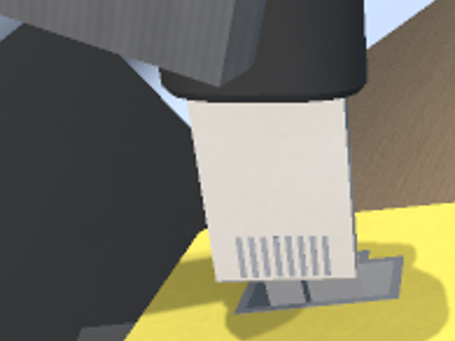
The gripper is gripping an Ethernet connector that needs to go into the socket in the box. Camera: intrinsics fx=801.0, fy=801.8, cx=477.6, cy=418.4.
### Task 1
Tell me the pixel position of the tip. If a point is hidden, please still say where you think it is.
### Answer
[290, 267]

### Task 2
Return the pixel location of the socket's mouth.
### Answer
[322, 284]

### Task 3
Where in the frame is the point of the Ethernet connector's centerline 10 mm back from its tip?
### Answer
[277, 151]

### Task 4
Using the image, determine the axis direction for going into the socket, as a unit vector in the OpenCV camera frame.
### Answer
[0.09, 0.82, 0.57]

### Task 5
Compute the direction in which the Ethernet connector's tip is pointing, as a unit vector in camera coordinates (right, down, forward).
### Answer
[-0.02, 0.85, 0.52]

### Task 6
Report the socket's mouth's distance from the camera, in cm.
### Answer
7.2 cm

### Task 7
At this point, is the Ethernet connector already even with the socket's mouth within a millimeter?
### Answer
Yes

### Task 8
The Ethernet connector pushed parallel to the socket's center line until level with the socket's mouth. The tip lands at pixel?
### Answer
[292, 277]

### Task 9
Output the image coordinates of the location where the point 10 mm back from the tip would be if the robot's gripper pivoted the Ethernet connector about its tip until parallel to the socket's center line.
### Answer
[262, 153]

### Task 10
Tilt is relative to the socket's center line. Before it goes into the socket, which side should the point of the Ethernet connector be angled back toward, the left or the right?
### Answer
It should be angled back toward the right.

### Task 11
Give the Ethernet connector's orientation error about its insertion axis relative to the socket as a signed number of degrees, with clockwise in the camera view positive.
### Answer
-5°

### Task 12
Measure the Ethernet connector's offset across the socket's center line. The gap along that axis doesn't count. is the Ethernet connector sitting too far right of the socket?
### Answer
no

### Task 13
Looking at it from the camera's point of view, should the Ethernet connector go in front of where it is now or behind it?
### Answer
front

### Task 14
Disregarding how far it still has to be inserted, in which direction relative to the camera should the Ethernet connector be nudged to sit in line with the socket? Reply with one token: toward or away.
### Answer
toward
